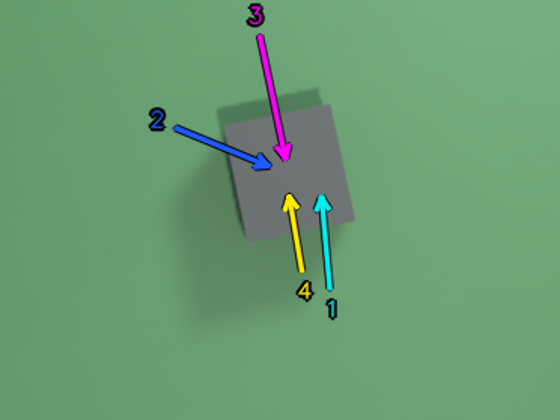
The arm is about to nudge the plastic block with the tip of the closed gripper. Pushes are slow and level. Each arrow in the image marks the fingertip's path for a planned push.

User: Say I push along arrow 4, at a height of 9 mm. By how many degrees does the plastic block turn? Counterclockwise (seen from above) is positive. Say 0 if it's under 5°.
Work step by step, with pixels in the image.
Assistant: The push goes from (301, 270) to (289, 196).
In the image, it goes mostly up.
The center of mass is at (287, 175).
The push's line passes through the center of mass.
Pushing up, through the center of mass, slides it with almost no turn.
Answer: 0
